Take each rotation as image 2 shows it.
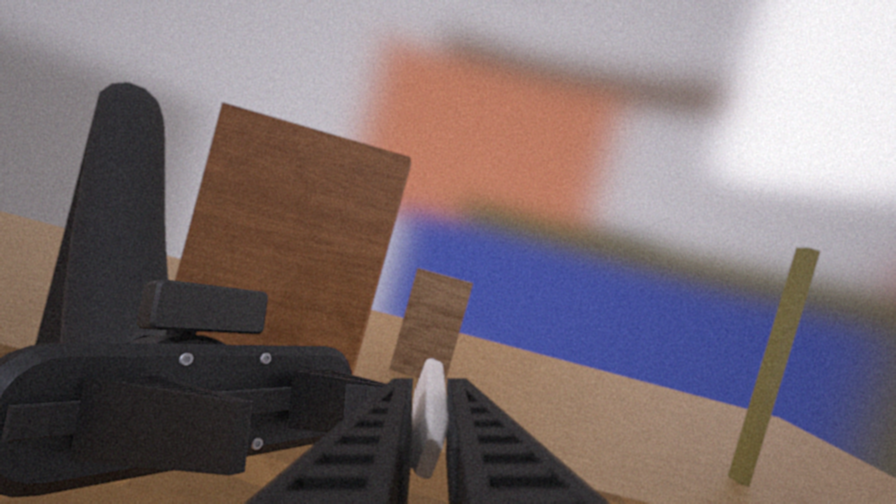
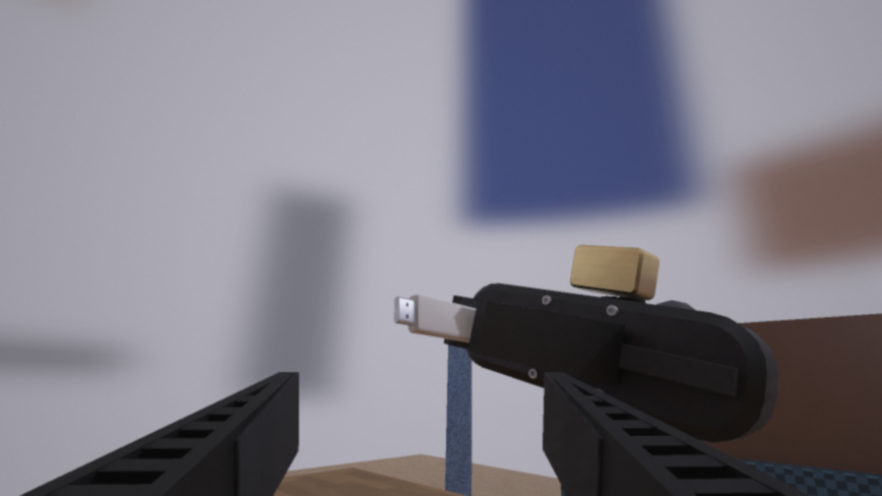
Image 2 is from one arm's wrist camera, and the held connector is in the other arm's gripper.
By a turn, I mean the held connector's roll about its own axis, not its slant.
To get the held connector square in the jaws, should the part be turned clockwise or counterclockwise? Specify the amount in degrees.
19° clockwise
